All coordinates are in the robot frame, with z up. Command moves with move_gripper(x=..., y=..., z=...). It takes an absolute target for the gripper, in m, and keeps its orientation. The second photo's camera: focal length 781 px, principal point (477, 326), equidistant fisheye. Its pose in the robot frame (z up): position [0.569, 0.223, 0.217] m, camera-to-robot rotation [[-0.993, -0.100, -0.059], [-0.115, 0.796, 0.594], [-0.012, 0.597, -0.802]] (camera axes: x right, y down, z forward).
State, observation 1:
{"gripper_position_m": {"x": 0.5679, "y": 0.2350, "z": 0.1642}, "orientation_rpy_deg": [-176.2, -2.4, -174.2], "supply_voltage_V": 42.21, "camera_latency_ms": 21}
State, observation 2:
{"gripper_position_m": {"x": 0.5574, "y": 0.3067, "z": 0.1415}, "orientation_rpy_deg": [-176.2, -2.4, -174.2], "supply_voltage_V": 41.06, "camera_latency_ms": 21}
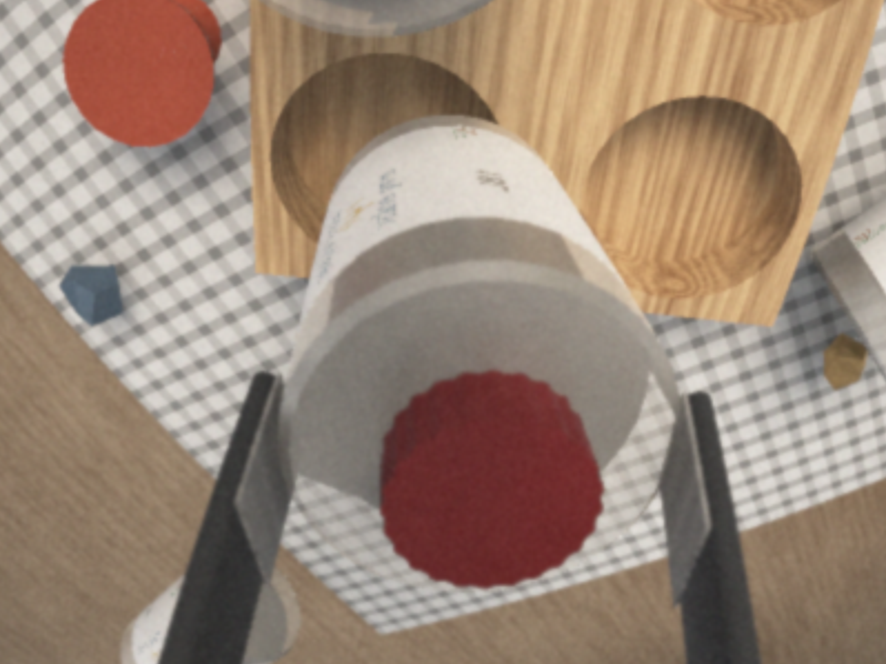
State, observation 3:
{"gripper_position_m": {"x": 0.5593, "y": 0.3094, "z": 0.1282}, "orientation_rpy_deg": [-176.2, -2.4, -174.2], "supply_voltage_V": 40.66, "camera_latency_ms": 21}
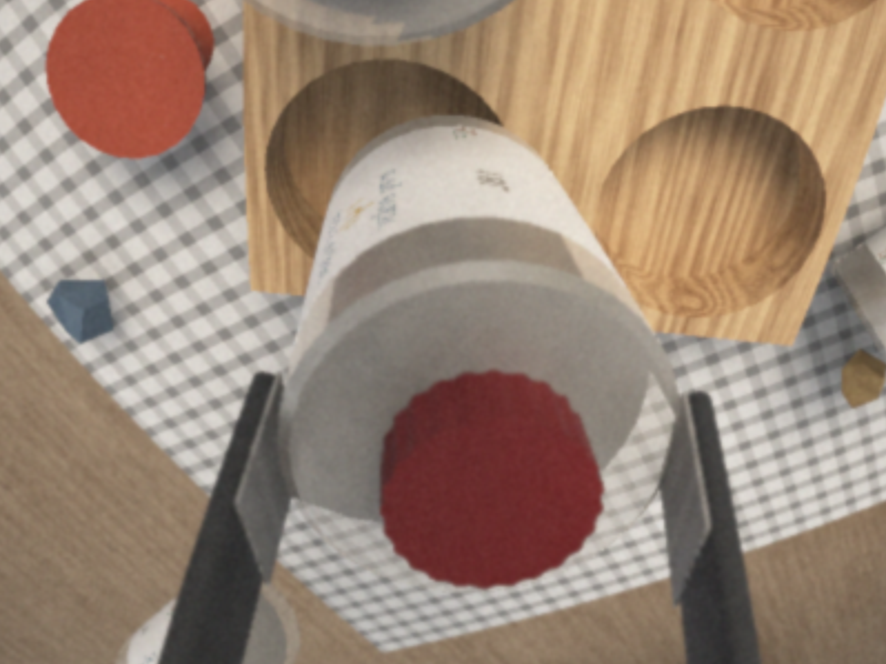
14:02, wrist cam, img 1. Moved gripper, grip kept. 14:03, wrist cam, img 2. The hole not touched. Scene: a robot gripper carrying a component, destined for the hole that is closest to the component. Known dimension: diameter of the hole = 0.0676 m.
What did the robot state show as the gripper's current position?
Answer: {"x": 0.5593, "y": 0.3094, "z": 0.1282}
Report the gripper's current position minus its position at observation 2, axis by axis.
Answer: {"x": 0.0019, "y": 0.0027, "z": -0.0133}
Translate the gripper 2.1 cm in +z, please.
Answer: move_gripper(x=0.5593, y=0.3094, z=0.1492)
